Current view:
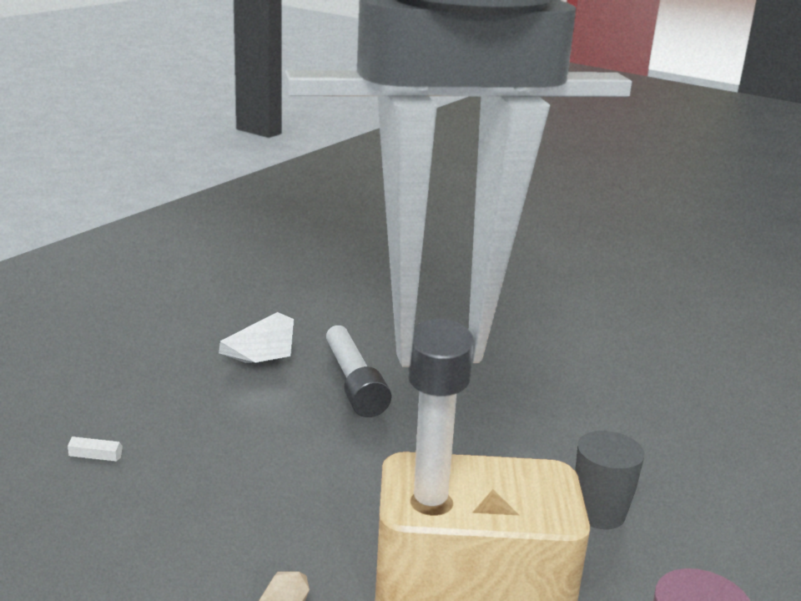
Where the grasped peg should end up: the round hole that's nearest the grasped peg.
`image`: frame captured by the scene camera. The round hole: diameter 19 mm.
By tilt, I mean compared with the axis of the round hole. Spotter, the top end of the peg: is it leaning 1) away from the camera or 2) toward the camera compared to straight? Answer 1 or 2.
2
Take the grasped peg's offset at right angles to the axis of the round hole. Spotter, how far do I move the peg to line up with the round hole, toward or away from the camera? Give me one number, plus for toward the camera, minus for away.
+2 mm
